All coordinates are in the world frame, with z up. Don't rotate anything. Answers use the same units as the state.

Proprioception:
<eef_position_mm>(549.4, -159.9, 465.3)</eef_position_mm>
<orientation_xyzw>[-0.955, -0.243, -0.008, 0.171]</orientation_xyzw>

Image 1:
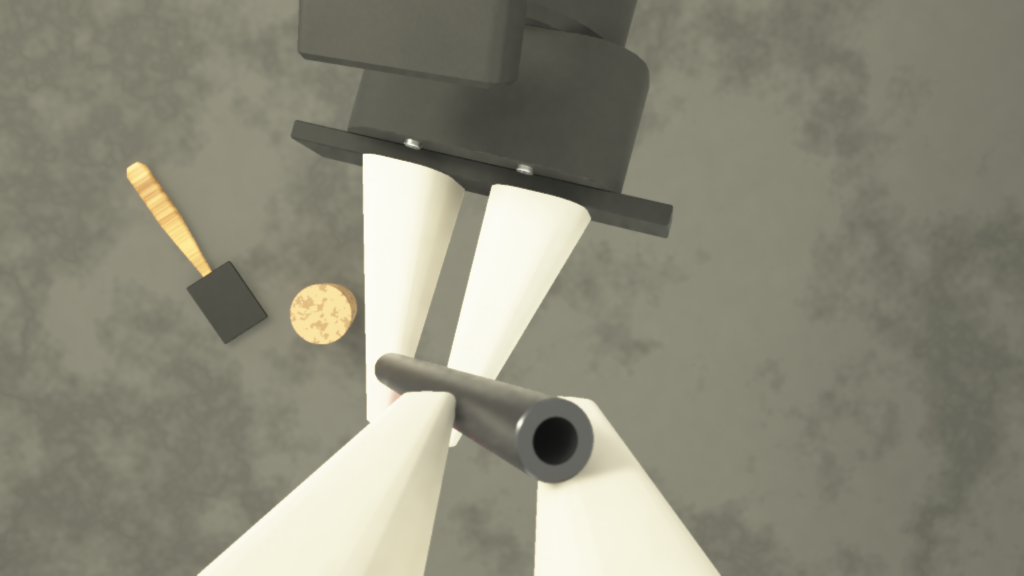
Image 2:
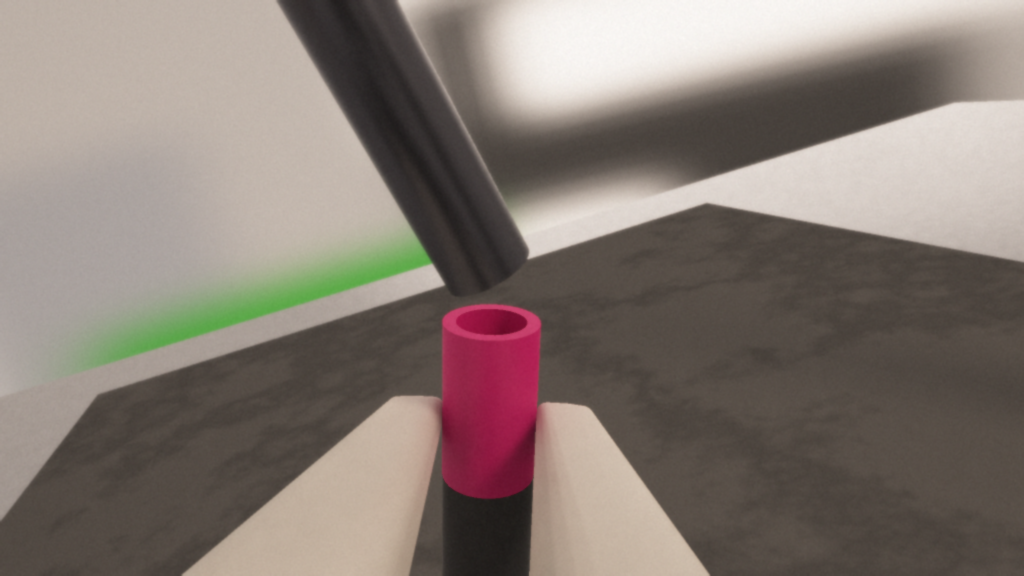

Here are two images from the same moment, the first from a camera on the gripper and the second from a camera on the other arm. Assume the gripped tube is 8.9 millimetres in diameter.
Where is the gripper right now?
(549.4, -159.9, 465.3)
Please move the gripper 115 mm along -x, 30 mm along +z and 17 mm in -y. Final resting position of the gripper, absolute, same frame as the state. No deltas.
(434.4, -176.9, 495.3)
